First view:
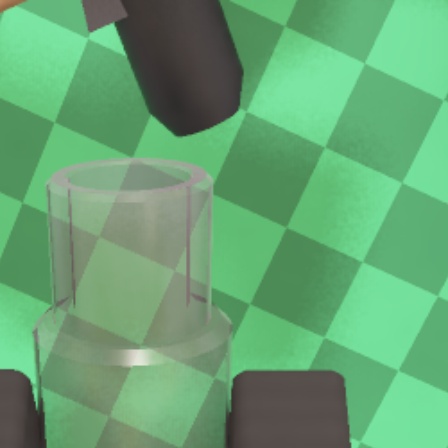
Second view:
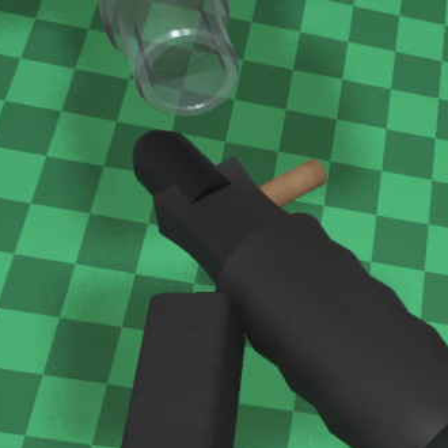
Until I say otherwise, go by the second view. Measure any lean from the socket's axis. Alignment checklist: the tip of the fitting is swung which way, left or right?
left
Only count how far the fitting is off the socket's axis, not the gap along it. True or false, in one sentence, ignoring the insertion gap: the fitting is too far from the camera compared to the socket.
True, it is too far from the camera.
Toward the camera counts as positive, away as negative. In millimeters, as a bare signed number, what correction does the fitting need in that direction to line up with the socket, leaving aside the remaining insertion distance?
6.3
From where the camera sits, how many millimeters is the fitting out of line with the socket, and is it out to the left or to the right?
6.0 mm, to the left
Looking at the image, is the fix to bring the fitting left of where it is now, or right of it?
The fix is to bring it right.
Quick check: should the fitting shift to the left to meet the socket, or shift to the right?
It should shift to the right.
